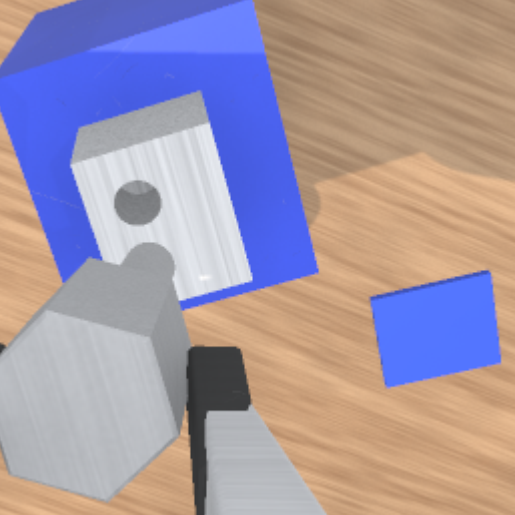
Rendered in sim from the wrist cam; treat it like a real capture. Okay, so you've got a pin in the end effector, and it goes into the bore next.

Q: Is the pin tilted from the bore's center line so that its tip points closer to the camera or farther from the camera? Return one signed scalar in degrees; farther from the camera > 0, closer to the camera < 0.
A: 9.7

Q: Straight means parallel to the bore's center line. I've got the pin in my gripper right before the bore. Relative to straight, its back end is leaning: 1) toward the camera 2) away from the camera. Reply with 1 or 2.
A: 1

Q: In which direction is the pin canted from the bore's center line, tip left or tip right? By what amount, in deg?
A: 6.6° right

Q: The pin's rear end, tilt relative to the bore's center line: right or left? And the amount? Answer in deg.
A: 6.6° left

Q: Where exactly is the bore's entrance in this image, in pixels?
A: [137, 203]

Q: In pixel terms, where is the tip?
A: [150, 266]

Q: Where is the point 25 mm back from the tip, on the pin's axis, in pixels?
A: [131, 303]

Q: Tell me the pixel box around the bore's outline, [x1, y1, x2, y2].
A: [114, 180, 161, 225]

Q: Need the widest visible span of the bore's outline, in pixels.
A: 47

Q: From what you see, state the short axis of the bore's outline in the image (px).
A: 45

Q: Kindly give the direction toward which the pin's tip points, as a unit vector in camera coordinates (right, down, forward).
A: [0.13, -0.27, 0.96]

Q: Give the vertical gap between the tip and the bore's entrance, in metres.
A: 0.0304

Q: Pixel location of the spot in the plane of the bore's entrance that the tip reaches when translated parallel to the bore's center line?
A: [148, 207]
